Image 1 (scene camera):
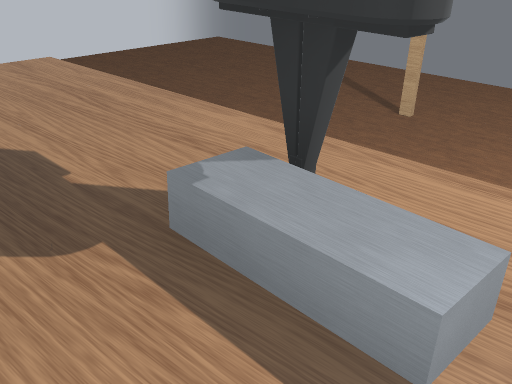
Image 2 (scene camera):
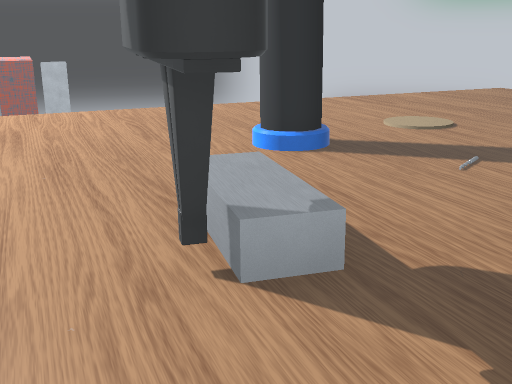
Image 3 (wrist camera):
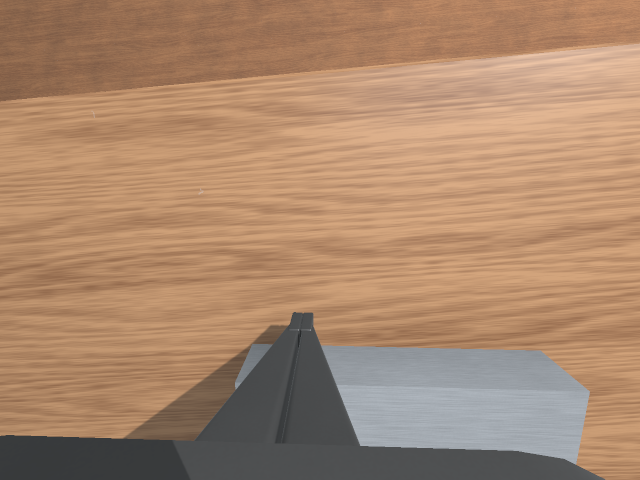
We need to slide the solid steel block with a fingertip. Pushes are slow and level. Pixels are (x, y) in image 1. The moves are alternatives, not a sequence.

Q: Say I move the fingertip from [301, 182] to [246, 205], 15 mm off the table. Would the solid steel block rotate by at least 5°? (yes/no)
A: yes

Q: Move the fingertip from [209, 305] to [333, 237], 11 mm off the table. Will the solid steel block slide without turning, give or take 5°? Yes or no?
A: Yes

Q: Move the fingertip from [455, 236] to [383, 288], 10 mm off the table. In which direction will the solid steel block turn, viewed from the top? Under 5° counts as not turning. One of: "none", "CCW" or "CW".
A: CW
